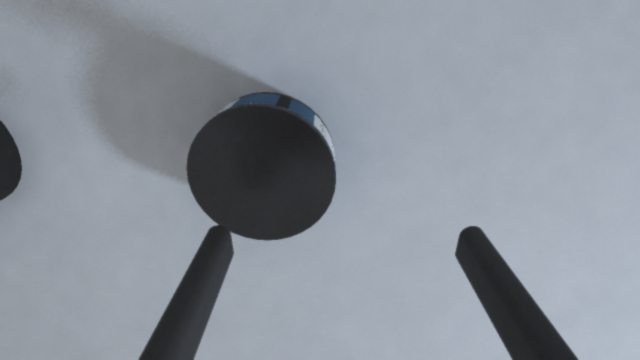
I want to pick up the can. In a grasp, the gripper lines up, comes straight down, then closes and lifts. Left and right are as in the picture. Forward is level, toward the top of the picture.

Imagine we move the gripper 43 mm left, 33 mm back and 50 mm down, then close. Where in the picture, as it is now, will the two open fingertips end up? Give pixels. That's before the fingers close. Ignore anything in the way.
(193, 235) and (354, 235)

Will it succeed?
No.

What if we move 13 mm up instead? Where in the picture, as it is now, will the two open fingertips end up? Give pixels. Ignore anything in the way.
(226, 259) and (466, 260)

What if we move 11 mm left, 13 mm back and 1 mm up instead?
(212, 263) and (429, 264)

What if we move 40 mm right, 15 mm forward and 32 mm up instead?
(312, 261) and (599, 262)

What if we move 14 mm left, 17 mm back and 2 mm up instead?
(209, 270) and (423, 271)

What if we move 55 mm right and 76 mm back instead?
(340, 347) and (526, 348)

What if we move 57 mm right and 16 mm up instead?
(352, 264) and (599, 265)

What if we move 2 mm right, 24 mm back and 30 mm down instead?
(252, 243) and (433, 244)

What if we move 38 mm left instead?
(154, 241) and (376, 242)
